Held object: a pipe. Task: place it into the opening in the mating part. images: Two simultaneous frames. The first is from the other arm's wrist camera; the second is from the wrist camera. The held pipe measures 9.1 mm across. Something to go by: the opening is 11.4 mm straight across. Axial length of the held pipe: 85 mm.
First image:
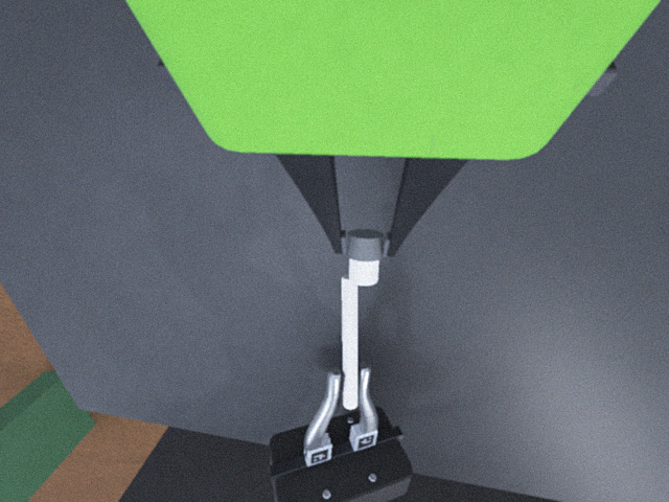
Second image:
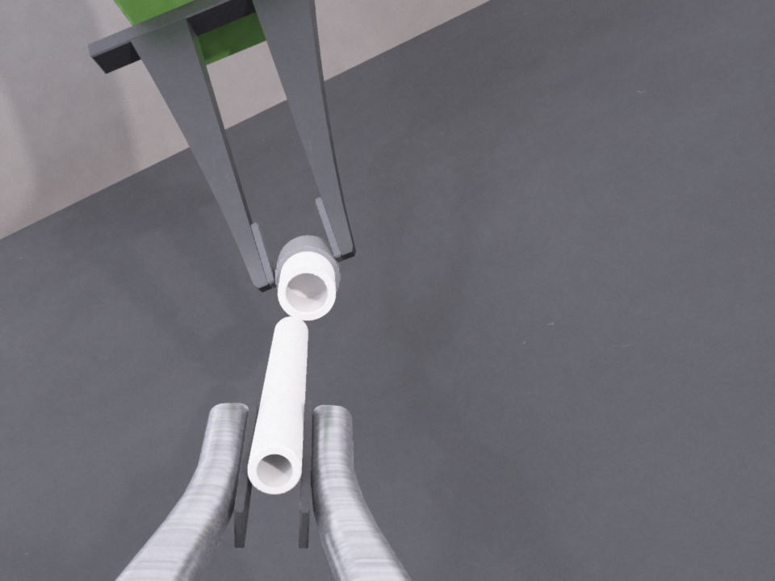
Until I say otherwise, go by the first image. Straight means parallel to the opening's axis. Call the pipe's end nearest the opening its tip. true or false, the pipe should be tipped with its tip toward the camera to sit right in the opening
true
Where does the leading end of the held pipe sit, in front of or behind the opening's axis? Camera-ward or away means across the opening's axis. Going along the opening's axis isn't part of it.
behind
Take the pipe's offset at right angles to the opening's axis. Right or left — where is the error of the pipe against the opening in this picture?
Left
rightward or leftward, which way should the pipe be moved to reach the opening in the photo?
rightward
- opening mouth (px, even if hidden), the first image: (363, 279)
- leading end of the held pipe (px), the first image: (349, 277)
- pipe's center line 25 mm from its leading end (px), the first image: (349, 317)
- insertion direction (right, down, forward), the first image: [0.02, -0.95, -0.32]
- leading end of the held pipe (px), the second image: (291, 332)
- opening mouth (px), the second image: (306, 293)
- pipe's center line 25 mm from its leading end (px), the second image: (287, 361)
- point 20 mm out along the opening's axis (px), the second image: (305, 320)
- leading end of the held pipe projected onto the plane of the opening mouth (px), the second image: (291, 329)
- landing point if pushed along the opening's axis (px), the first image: (349, 272)
